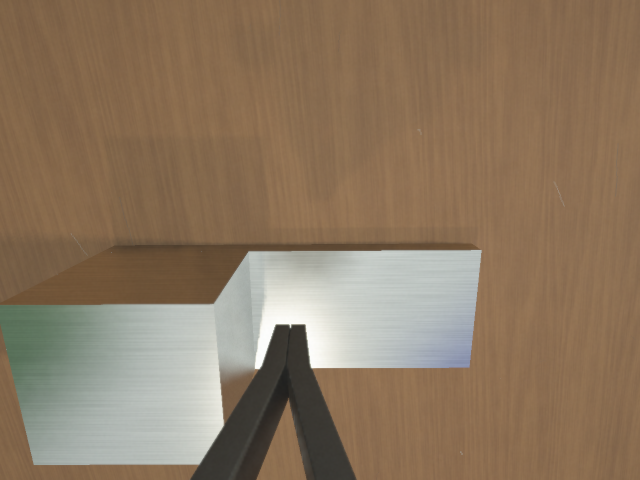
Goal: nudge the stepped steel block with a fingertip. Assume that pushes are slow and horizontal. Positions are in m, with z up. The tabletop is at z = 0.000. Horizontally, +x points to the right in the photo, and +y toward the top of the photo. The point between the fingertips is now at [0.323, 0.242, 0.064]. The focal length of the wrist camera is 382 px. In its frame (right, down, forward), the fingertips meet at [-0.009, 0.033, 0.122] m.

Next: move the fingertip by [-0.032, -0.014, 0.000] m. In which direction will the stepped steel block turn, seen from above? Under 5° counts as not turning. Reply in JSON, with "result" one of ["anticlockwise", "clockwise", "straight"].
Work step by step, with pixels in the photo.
The push goes from [291, 342] to [194, 379].
In the photo, it goes mostly left.
The center of mass is at [209, 329]. Projected to the push's height, it's at [178, 381].
The push's line passes through the center of mass.
Pushing left, through the center of mass, slides it with almost no turn.
Answer: {"result": "straight"}
